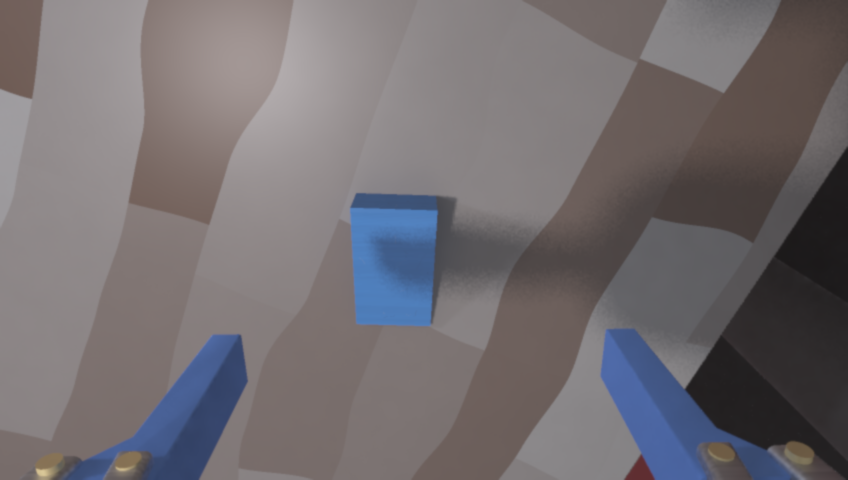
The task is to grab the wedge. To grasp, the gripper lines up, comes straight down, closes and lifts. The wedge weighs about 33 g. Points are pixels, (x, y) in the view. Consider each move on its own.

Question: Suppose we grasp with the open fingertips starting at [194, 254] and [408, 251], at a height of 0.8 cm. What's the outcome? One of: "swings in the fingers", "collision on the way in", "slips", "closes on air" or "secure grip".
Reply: collision on the way in

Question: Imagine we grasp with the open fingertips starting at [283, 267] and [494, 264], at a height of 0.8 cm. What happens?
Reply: It's held firmly, and lifts cleanly.

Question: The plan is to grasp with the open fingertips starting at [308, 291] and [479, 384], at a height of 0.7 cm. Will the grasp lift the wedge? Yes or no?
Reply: No

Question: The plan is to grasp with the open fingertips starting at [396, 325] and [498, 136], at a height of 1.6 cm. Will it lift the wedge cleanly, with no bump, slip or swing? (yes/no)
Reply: no

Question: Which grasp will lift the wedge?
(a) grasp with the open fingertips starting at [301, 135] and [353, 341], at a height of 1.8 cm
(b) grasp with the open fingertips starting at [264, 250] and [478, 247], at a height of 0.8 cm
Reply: (b)

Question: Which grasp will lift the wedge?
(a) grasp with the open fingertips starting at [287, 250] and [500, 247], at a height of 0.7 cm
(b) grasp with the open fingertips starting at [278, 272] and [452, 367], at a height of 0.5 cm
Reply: (a)

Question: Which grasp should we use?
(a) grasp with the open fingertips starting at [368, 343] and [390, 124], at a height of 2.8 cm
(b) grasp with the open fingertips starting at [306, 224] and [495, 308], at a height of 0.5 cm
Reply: (b)
